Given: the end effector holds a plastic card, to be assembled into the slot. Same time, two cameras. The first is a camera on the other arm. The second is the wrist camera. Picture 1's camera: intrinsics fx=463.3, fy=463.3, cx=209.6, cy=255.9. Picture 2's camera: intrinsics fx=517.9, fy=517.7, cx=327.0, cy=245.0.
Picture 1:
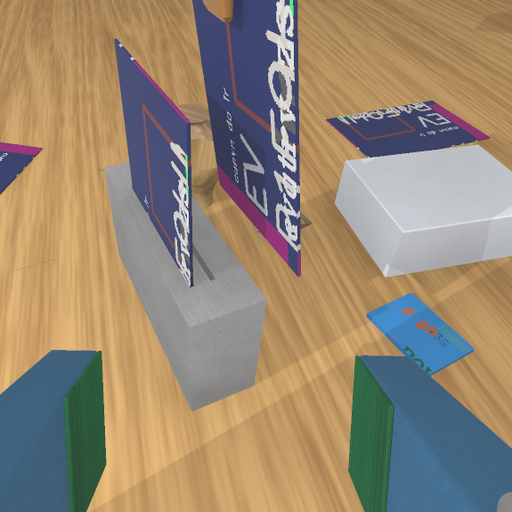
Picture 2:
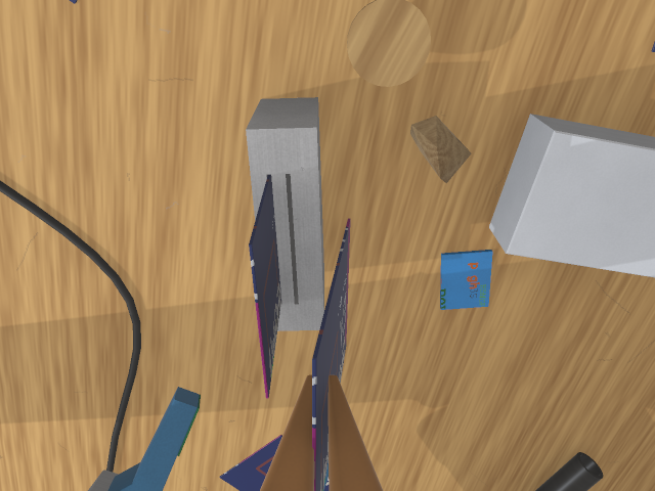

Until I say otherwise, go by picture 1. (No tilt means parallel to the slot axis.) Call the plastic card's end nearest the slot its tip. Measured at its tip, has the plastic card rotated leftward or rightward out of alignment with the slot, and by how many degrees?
Rightward, 9°
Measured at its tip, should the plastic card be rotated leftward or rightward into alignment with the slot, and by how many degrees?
Leftward, 9°
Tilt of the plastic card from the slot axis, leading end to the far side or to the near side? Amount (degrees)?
near side, 2°
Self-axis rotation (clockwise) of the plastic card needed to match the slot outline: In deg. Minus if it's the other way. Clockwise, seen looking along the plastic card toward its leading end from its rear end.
-2
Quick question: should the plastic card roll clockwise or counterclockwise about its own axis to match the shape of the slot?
counterclockwise
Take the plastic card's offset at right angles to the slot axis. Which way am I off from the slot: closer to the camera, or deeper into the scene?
Closer to the camera.
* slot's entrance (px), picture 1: (178,225)
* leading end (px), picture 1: (255,224)
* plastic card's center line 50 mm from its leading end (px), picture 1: (239,65)
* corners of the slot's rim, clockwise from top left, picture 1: (148,183), (153,182), (214,277), (209,279)
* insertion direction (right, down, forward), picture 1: [-0.01, 0.72, 0.69]
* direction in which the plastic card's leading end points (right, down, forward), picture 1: [0.14, 0.74, 0.66]
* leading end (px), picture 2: (347,285)
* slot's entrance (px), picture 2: (292,243)
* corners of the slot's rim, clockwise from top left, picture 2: (285,175), (290,175), (298,302), (294,302)
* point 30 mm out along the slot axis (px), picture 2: (287,286)
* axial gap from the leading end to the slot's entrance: 5.4 mm
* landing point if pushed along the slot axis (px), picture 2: (346,277)
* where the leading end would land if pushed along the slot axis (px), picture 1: (253,237)
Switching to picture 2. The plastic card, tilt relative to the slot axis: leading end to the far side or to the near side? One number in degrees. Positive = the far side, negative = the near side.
5
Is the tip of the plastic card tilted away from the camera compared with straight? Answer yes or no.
yes
